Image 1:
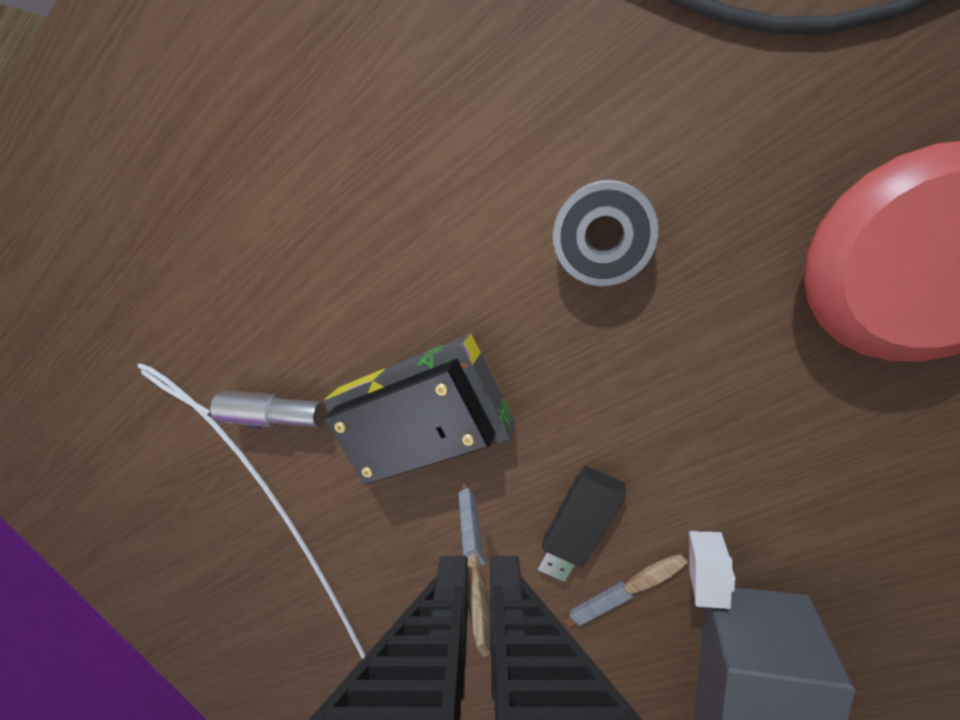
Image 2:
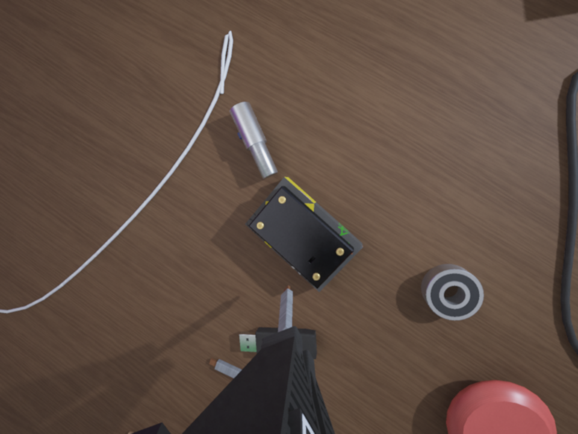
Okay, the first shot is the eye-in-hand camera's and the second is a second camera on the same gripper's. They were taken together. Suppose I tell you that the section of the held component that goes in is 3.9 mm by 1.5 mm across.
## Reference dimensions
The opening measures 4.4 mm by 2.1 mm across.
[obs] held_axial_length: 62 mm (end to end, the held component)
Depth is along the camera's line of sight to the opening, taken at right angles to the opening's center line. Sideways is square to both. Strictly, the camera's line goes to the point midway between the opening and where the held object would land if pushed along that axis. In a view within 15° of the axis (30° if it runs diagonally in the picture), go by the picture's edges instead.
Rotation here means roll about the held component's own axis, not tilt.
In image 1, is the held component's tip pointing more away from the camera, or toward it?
away

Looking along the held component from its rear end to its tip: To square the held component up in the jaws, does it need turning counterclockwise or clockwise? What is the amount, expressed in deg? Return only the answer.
26.7° clockwise
